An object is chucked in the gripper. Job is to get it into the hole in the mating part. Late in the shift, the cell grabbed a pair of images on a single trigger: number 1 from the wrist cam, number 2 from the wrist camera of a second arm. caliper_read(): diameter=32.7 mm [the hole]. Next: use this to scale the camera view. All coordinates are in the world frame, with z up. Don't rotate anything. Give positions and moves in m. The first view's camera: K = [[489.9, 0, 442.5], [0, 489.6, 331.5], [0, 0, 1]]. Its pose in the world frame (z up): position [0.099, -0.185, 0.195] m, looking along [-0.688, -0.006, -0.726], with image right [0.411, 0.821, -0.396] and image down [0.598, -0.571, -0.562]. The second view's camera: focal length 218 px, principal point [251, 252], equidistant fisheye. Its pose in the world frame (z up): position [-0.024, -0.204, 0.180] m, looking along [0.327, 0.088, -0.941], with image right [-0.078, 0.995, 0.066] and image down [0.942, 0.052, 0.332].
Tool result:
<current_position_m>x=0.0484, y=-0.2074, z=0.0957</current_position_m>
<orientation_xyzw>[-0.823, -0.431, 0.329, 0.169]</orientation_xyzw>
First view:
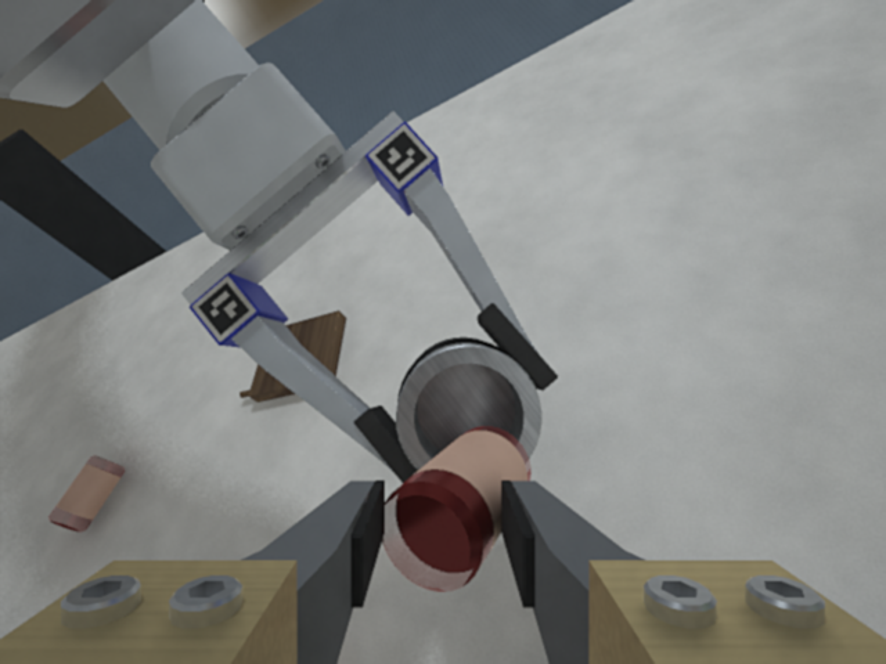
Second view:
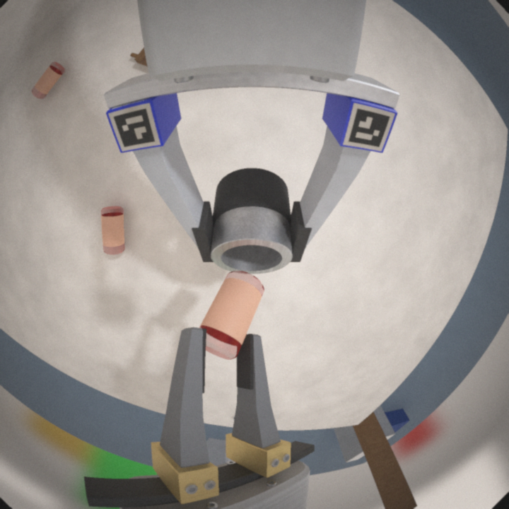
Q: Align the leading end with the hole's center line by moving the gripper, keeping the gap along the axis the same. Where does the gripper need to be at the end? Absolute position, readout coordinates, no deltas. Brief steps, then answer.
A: Now at x=0.0484, y=-0.2074, z=0.0957
Move by x=-0.0093, y=0.0015, z=0.0090
x: 0.0484 - 0.0093 = 0.0391
y: -0.2074 + 0.0015 = -0.2059
z: 0.0957 + 0.0090 = 0.1047
=> x=0.0391, y=-0.2059, z=0.1047
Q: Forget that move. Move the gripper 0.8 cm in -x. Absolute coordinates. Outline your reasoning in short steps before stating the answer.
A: Now at x=0.0484, y=-0.2074, z=0.0957
Move by x=-0.0080, y=0.0000, z=0.0000
x: 0.0484 - 0.0080 = 0.0404
y: -0.2074 + 0.0000 = -0.2074
z: 0.0957 + 0.0000 = 0.0957
=> x=0.0404, y=-0.2074, z=0.0957
